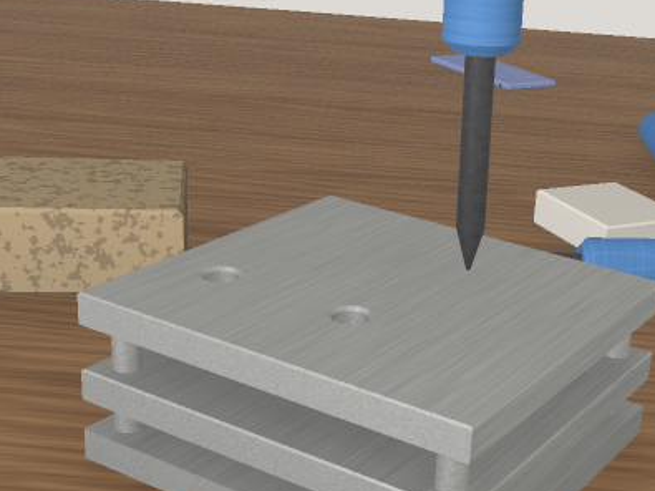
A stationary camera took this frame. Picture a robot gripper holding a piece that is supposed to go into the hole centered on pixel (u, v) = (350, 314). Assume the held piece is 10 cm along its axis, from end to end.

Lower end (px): (468, 269)
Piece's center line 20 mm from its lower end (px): (474, 157)
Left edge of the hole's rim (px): (330, 313)
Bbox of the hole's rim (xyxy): [330, 307, 369, 322]
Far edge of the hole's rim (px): (351, 307)
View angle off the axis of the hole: 67°
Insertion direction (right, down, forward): [-0.07, 0.91, 0.42]
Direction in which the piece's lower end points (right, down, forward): [-0.04, 0.93, 0.37]
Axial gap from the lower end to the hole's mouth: 4.9 mm
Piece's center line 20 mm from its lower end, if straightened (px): (477, 158)
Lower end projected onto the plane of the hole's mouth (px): (465, 295)
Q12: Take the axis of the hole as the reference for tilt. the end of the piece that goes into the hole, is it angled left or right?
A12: right
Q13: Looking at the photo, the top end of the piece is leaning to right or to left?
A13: left
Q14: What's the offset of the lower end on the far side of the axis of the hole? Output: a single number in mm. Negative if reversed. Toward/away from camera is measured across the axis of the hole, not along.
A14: 12.4
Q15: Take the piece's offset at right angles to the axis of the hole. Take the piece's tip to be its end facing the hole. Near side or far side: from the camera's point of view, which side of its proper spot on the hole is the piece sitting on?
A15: Far side
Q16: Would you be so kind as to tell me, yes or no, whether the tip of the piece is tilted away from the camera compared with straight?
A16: No
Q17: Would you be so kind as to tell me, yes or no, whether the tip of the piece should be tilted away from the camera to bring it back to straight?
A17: Yes
